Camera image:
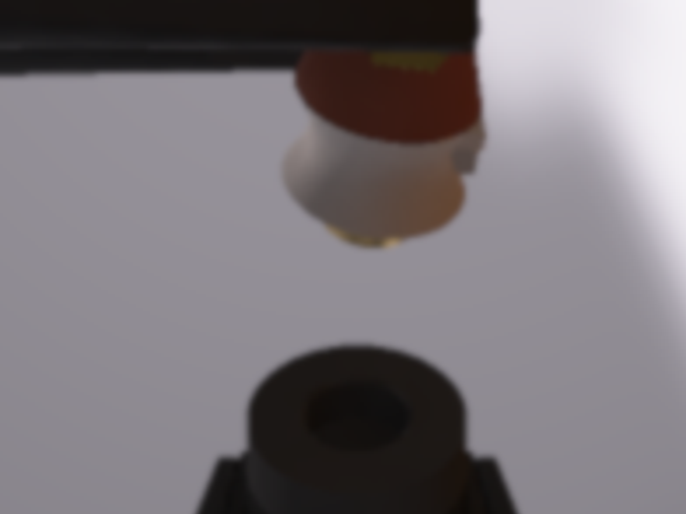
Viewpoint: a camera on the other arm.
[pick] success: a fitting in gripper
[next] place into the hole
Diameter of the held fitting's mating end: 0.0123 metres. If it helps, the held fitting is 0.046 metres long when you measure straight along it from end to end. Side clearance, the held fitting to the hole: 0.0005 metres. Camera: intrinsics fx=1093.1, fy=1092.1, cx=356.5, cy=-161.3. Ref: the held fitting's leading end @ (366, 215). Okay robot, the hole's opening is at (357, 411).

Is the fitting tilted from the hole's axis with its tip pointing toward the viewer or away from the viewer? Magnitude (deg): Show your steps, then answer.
If it were straight, the fitting would be seen about 62° from end-on
It's seen about 53° from end-on
Its rear end leans 62 - 53 = 9° toward the viewer, so its tip points away from the viewer
Final answer: 9° away
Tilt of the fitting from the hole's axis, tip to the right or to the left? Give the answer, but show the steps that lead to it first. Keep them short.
Tip at (366, 215)
20 mm back along its center line: (391, 73)
If it were straight, that would be at (367, 59)
The difference has a component of 23.6 px to the right
At about 8.49 px/mm, that's 23.6 / 8.49 = 2.8 mm
Its rear end leans asin(2.8 / 20) = 8° that way, so its tip points to the left
Final answer: Left
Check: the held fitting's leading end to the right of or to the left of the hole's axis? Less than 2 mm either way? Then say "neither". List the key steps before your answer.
Tip at (366, 215), hole at (357, 411)
Gap along the axis ≈ 27.3 mm
Pushed straight in, it lands at (366, 418)
Its miss has a component of 9.5 px to the right
Scale that way ≈ 7.9 px/mm
Offset = 9.5 / 7.9 = 1.2 mm
Final answer: neither
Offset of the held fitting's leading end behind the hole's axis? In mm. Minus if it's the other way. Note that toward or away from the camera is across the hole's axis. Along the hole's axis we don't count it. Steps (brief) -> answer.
Tip at (366, 215), hole at (357, 411)
Gap along the axis ≈ 27.3 mm
Pushed straight in, it lands at (366, 418)
Its miss has a component of 6.5 px toward the viewer
Scale that way ≈ 5.34 px/mm
Offset = 6.5 / 5.34 = 1.2 mm
Final answer: -1.2
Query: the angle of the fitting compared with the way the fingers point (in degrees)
97
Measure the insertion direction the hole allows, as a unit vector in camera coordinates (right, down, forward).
[0.00, 0.99, 0.15]
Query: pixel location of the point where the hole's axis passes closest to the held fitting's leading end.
(357, 210)
